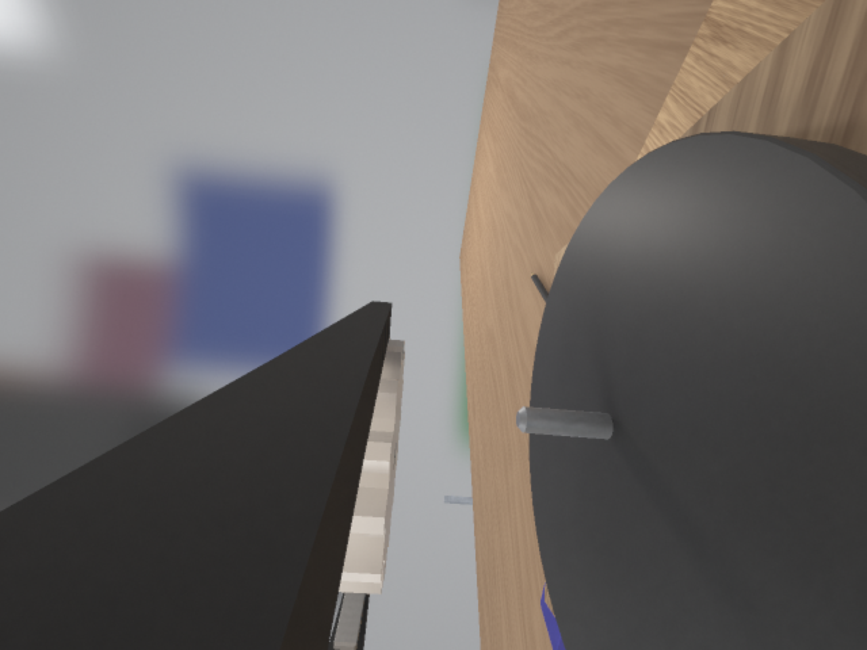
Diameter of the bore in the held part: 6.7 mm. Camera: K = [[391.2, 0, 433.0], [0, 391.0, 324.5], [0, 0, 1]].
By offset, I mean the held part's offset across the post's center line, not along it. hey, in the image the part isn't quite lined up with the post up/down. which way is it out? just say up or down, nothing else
down
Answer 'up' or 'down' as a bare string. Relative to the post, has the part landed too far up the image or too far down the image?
down
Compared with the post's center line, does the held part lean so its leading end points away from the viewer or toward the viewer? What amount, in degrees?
0 degrees
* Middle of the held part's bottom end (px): (395, 455)
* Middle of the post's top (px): (518, 419)
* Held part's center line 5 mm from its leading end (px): (372, 453)
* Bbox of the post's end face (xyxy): [516, 411, 520, 426]
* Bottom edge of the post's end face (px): (517, 426)
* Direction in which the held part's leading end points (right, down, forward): [1.00, 0.08, 0.04]
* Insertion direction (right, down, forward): [1.00, 0.09, 0.04]
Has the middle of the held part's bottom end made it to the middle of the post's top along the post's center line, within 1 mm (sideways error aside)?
No
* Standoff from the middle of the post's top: 27.2 mm
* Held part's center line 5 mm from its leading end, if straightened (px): (372, 453)
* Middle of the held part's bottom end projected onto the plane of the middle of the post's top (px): (516, 464)
